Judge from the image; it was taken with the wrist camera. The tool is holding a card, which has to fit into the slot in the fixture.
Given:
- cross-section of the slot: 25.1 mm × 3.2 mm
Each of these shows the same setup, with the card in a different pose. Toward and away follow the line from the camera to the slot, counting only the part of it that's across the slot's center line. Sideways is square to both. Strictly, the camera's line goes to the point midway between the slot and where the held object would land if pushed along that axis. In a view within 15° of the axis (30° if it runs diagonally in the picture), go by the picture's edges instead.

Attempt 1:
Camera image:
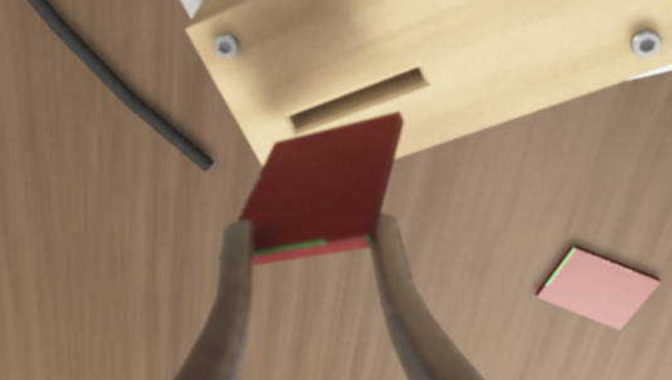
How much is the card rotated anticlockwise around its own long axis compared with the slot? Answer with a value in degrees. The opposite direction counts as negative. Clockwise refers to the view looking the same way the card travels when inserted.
-1
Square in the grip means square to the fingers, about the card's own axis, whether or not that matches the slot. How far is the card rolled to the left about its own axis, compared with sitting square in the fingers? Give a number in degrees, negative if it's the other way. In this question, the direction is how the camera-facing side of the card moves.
21
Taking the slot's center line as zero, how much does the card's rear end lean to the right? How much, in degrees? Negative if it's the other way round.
-9
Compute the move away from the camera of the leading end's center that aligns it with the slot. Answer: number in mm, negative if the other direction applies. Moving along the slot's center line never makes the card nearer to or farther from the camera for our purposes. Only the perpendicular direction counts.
-3.6
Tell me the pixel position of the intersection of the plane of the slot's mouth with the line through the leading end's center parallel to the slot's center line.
(338, 117)
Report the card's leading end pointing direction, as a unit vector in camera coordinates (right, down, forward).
[0.31, -0.53, 0.79]

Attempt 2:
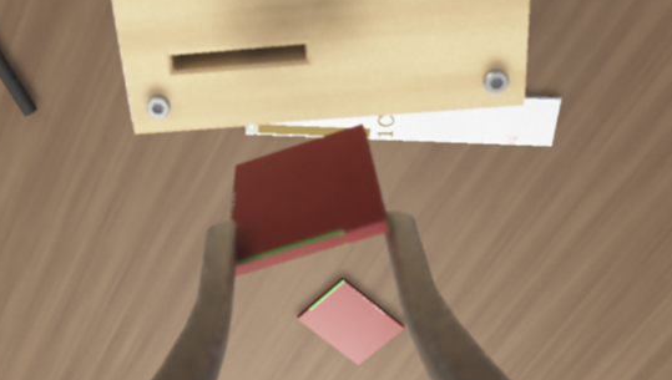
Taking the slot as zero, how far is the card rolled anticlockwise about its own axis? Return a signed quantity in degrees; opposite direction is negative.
16
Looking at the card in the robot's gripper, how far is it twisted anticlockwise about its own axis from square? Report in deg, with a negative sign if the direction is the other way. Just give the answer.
16
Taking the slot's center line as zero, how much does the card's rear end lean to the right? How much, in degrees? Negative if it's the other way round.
0
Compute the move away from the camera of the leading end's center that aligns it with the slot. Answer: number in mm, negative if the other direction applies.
-13.1
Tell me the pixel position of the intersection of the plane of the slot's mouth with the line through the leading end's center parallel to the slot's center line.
(298, 124)
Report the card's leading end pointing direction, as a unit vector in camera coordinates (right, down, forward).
[0.05, -0.41, 0.91]

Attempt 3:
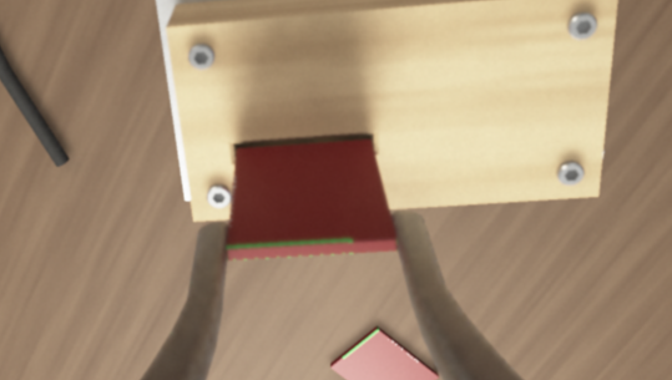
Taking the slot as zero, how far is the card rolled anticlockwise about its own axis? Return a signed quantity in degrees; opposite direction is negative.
0
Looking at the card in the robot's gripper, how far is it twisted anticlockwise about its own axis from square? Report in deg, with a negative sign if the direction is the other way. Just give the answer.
0
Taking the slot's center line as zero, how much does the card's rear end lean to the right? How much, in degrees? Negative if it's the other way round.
0
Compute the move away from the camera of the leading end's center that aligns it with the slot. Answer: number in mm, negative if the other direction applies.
0.0
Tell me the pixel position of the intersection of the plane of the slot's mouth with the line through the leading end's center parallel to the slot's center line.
(303, 148)
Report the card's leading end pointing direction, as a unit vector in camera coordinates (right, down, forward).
[0.05, -0.40, 0.91]

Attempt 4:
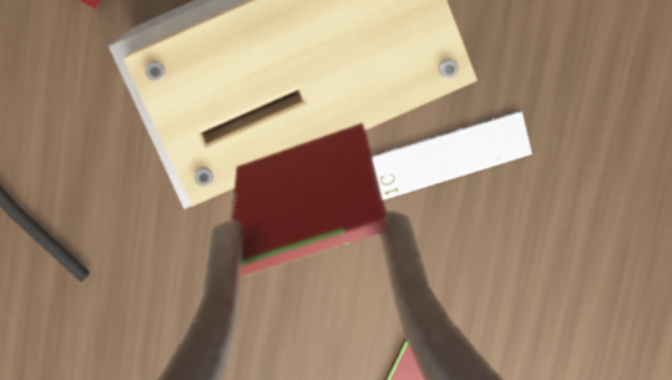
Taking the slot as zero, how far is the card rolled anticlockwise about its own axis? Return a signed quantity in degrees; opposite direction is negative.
-1
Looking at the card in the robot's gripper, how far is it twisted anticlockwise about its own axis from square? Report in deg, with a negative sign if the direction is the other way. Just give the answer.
17
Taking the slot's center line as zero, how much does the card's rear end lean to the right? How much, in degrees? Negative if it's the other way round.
-6
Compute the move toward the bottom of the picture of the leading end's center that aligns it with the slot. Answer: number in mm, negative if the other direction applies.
1.4
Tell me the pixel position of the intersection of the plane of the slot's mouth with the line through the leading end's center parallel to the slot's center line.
(272, 111)
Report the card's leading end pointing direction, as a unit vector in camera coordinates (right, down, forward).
[0.05, -0.40, 0.91]

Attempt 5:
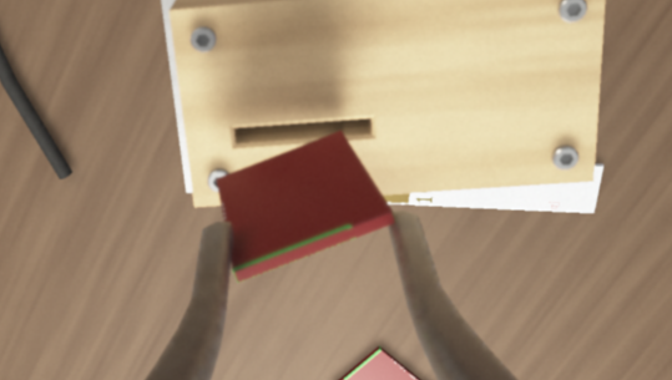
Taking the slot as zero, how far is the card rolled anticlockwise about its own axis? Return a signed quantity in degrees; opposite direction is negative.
15
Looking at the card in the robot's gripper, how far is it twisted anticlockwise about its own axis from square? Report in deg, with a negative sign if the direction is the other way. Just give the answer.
15
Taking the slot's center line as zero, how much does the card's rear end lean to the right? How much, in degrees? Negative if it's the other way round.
9
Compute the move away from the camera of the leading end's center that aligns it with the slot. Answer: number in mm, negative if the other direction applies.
-3.4
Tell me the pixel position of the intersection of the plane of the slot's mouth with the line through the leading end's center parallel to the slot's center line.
(280, 150)
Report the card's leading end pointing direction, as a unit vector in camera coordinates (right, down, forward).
[-0.09, -0.33, 0.94]

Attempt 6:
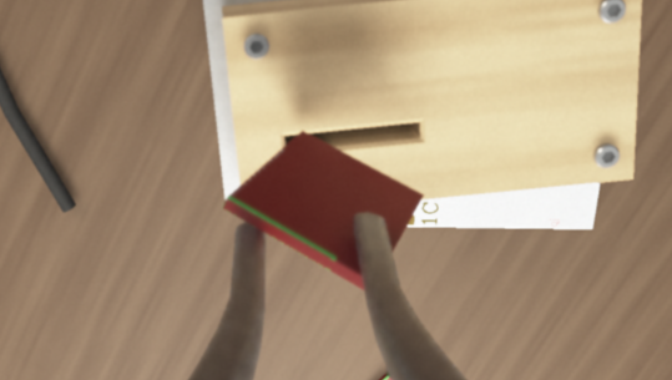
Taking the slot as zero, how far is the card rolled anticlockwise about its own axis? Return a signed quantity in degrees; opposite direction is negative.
-27
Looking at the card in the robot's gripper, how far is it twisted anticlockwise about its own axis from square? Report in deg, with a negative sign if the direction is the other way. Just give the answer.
-27
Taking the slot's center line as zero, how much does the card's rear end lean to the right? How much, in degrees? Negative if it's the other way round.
-24
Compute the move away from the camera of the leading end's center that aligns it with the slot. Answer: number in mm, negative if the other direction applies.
-2.8
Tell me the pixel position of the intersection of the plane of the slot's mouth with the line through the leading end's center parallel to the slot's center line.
(353, 153)
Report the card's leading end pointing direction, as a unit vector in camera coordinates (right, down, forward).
[0.42, -0.29, 0.86]

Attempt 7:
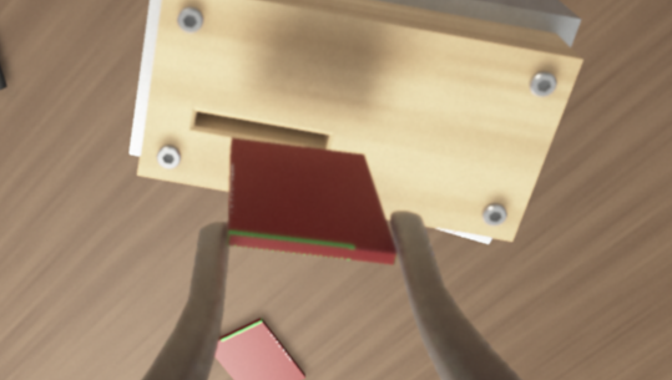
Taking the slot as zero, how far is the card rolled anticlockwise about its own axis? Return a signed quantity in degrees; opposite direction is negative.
2
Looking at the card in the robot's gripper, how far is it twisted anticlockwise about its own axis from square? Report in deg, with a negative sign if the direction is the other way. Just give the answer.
-13
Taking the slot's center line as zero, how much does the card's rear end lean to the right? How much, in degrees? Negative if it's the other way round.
3
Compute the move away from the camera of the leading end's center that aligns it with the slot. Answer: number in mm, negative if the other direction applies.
-1.2
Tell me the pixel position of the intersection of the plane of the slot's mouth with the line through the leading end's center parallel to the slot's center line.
(296, 137)
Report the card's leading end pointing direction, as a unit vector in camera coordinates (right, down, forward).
[0.01, -0.39, 0.92]

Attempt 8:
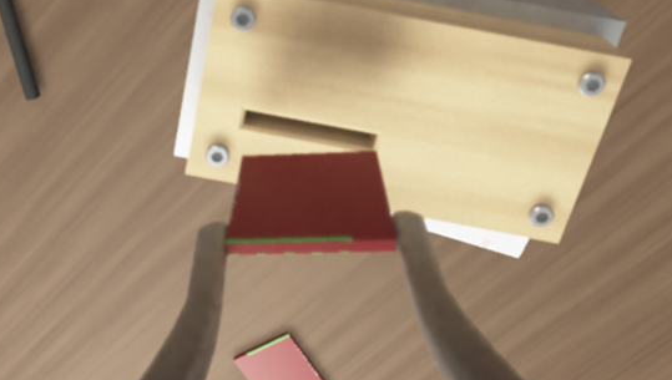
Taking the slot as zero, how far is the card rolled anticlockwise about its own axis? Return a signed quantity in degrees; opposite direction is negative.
15
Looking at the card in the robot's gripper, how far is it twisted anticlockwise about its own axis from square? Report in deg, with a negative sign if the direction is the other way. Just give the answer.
-1
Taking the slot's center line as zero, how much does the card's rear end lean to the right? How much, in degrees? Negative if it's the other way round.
-1
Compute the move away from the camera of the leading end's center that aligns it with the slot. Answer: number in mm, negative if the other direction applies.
-2.2
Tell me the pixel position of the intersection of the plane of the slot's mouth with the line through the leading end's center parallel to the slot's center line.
(307, 141)
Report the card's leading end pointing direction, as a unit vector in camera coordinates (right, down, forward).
[0.09, -0.34, 0.94]
